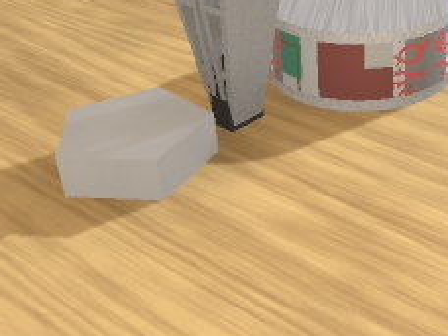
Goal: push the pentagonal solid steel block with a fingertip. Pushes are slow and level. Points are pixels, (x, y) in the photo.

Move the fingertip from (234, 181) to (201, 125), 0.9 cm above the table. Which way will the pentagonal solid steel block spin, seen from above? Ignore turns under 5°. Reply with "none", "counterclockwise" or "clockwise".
counterclockwise
